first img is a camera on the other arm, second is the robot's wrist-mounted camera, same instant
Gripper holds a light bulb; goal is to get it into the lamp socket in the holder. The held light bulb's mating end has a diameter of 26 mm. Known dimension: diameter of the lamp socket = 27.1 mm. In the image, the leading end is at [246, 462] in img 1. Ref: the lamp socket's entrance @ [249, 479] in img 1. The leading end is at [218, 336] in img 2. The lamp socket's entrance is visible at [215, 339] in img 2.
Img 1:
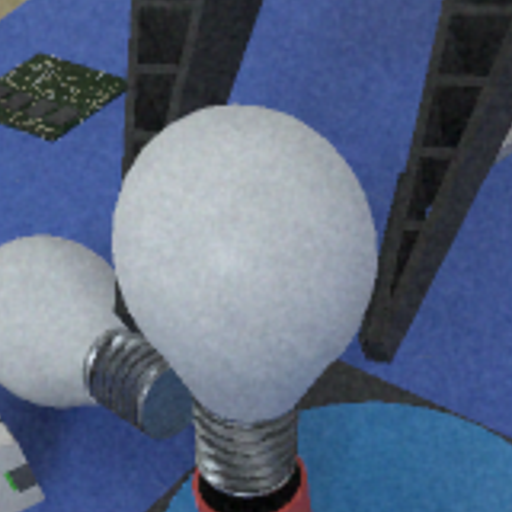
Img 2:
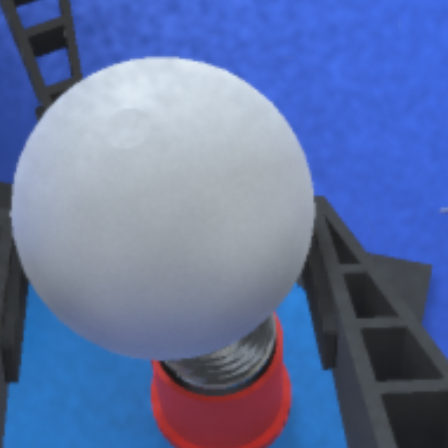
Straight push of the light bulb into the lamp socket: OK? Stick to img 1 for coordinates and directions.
Not yet. Tilt the light bulb's top 8 deg left, pivoting on its leading end. Move the light bulb 1.6 mm towards the camera. Then push it straight in.
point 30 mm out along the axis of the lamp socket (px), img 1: [231, 390]
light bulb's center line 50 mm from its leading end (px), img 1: [247, 290]
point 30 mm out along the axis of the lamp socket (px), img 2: [208, 271]
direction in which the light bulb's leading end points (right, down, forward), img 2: [0.21, 0.48, 0.85]
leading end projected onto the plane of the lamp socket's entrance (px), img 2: [219, 345]
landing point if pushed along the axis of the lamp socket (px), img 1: [248, 474]
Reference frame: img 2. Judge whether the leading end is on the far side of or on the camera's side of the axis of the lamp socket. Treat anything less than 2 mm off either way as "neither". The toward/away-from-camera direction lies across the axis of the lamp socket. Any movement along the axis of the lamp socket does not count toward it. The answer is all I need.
neither
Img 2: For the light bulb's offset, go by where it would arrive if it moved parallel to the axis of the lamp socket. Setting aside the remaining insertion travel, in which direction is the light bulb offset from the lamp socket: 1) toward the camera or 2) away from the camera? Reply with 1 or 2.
1
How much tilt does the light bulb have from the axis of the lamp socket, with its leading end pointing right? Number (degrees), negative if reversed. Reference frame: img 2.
8
